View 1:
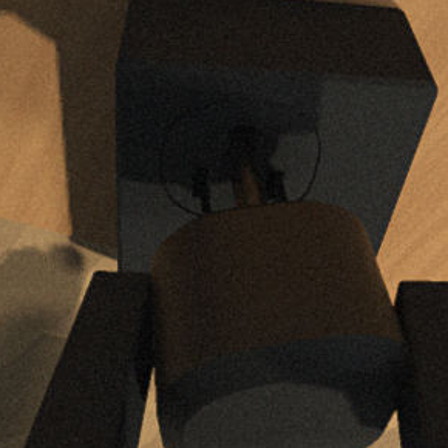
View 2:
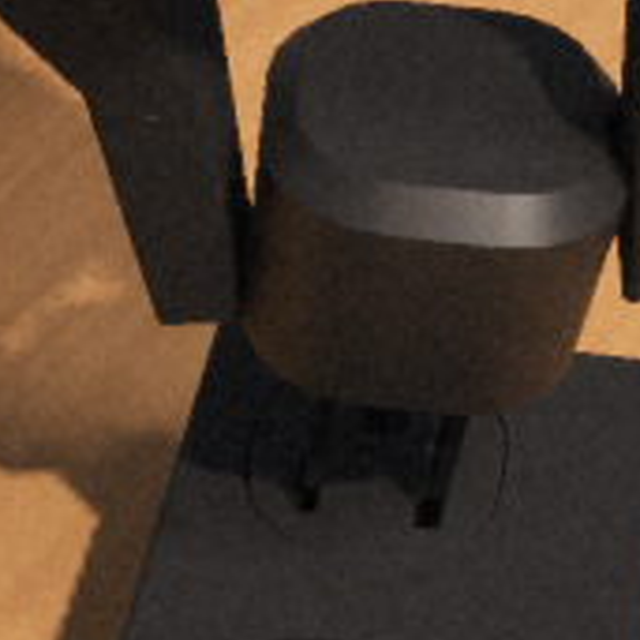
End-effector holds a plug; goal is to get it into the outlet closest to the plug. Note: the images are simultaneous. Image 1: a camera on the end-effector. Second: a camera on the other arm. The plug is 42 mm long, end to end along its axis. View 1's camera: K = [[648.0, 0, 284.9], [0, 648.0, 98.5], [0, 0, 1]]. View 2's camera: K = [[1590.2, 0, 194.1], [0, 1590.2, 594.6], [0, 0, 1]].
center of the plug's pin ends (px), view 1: (241, 175)
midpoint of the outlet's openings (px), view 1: (240, 164)
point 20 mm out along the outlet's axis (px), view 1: (244, 260)
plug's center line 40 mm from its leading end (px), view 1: (287, 412)
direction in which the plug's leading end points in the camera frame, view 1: [-0.19, -0.63, 0.75]
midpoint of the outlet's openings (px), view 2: (375, 453)
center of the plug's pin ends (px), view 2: (377, 435)
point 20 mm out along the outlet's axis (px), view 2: (383, 310)
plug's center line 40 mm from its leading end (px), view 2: (446, 114)
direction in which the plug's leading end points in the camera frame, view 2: [-0.05, 0.59, 0.81]
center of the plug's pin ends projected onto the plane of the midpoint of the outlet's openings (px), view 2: (376, 453)
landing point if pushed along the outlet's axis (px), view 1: (240, 164)

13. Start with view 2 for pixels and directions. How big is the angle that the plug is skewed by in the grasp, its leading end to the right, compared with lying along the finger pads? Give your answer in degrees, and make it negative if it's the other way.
-12

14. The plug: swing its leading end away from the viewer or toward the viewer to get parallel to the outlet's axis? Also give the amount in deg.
toward, 1°

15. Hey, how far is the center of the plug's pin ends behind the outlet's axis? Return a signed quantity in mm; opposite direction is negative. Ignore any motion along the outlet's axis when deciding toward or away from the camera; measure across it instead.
0

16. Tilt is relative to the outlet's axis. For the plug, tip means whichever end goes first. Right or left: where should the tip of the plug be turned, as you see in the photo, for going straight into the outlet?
right

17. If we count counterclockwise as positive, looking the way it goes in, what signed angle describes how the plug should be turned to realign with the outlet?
-7°

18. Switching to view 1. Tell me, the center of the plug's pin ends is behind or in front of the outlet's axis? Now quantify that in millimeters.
0 mm
